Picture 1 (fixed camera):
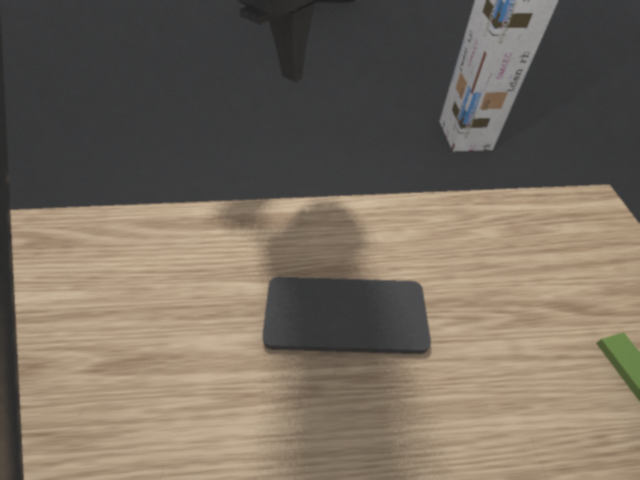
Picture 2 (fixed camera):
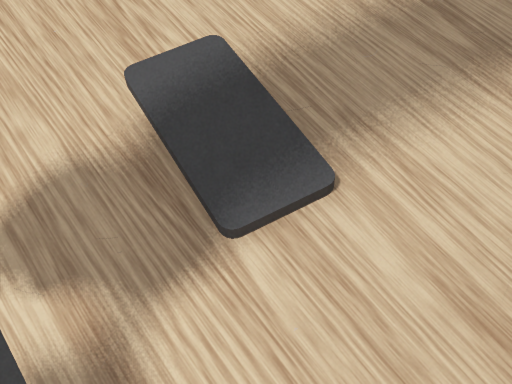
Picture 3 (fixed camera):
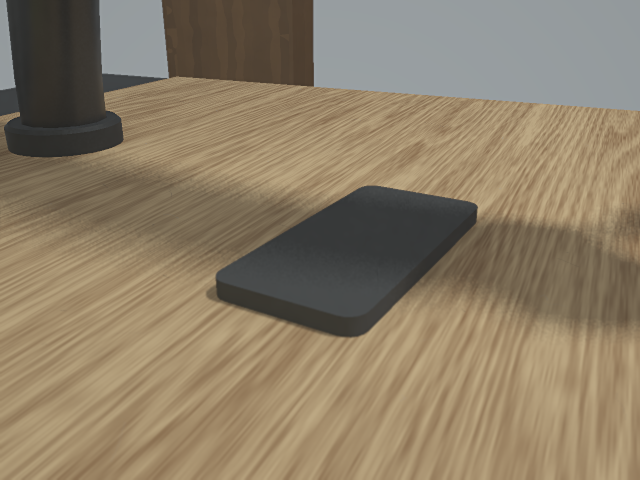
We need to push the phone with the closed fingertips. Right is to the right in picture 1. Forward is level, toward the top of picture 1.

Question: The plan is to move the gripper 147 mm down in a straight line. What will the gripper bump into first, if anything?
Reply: The table
